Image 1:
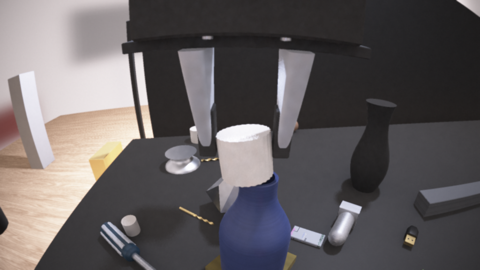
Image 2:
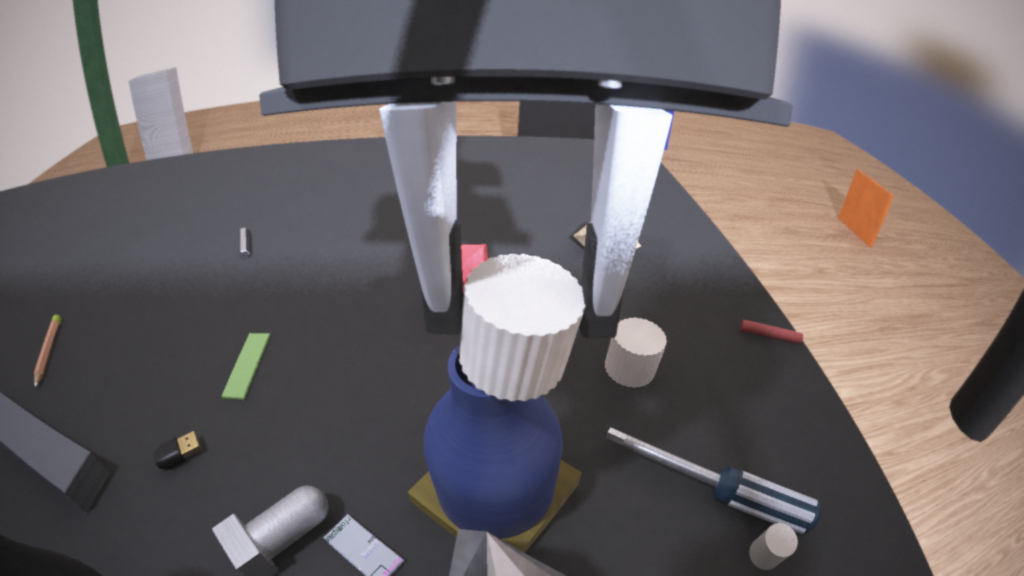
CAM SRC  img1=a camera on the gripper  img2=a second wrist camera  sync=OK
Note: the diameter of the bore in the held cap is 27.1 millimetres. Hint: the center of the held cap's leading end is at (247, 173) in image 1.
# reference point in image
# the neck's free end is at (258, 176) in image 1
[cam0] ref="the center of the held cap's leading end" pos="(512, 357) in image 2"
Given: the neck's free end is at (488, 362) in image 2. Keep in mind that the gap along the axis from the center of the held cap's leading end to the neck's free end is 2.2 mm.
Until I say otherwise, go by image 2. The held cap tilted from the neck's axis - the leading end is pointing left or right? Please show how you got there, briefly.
Leading end at (512, 357)
20 mm back along its center line: (521, 311)
If it were straight, that would be at (512, 310)
The difference has a component of 9.0 px right
At about 3.63 px/mm, that's 9.0 / 3.63 = 2.5 mm
Its rear end leans asin(2.5 / 20) = 7° that way, so its leading end points left
Answer: Left
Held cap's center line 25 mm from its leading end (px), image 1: (243, 136)
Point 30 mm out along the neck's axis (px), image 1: (261, 131)
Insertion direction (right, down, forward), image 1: [-0.01, 0.95, 0.32]
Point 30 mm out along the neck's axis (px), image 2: (485, 289)
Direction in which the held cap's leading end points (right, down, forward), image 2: [-0.13, 0.75, 0.65]
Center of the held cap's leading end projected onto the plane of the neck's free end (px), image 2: (512, 362)
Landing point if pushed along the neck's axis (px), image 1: (247, 176)
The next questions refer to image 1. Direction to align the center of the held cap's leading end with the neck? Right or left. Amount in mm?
Right, 7.3 mm
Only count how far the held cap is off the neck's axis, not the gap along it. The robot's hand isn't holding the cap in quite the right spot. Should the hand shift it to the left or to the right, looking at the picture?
It should shift it to the right.
